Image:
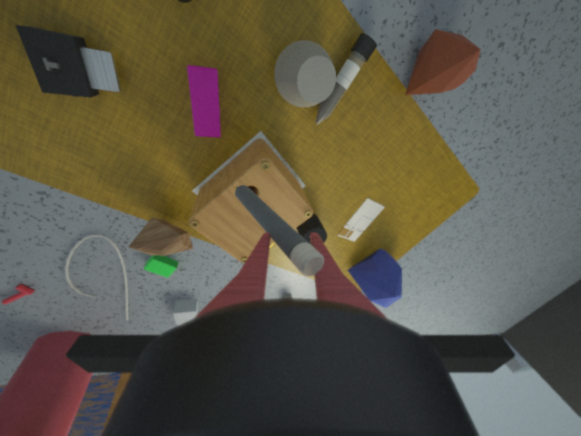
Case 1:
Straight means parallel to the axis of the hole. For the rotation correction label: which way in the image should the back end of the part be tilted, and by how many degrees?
Left, 16.9°

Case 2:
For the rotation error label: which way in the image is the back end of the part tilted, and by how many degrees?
Right, 16.9°

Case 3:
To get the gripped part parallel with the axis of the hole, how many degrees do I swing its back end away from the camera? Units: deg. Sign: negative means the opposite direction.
+7.8

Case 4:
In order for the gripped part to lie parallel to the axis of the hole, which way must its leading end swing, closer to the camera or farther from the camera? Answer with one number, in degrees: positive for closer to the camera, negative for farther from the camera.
+7.8

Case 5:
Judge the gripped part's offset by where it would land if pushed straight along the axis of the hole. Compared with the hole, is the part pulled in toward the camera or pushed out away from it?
Pulled in

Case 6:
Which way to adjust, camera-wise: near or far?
Far.

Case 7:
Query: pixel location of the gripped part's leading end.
[237, 186]

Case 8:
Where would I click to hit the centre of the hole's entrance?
[251, 192]

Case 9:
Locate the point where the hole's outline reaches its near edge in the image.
[250, 186]

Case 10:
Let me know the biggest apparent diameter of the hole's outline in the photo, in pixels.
15 px

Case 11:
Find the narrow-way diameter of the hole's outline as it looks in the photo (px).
13 px

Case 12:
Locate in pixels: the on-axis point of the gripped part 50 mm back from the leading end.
[261, 212]

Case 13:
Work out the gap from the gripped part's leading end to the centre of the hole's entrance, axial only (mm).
2.2 mm

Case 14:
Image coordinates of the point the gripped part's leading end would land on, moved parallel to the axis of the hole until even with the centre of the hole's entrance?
[237, 185]

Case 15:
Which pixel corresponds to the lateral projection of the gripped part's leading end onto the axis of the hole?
[251, 194]
